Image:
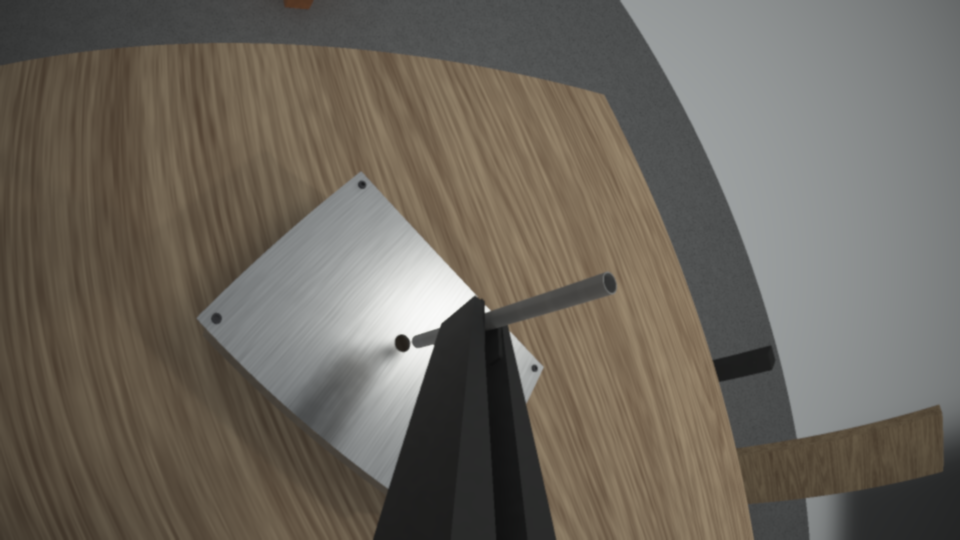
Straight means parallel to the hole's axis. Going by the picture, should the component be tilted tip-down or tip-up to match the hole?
tip-down
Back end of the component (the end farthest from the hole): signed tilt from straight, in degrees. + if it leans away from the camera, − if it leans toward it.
-3°
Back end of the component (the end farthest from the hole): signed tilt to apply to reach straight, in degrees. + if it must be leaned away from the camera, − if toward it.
3°
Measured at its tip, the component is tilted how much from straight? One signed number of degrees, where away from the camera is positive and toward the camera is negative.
+3°
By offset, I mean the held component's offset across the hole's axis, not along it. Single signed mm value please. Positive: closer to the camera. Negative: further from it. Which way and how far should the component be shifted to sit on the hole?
1.4
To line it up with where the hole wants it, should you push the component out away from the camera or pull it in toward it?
Pull in
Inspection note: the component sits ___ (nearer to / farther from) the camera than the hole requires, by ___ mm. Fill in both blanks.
Farther from, 1.4 mm
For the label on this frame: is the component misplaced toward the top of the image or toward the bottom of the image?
Bottom
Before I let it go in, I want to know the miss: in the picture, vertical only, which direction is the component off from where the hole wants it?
Down
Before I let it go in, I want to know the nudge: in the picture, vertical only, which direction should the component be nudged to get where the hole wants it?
Up
